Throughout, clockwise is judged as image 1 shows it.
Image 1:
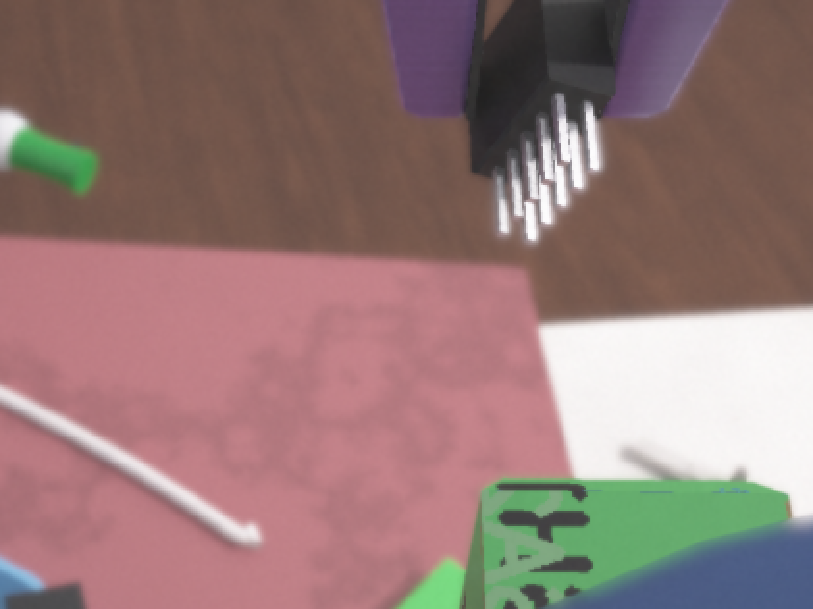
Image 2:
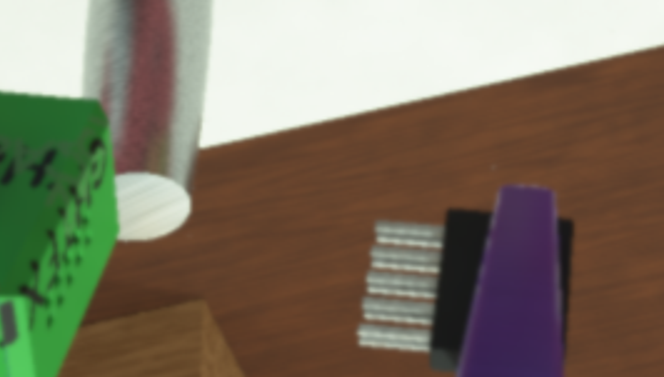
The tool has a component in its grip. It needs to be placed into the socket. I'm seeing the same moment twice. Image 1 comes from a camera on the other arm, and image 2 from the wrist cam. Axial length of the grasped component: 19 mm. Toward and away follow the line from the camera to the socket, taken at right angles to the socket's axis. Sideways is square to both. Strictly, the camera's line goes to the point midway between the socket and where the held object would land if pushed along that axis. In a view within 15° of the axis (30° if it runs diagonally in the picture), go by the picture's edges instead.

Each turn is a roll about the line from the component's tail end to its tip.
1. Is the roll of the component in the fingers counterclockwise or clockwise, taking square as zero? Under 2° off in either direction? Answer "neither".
clockwise
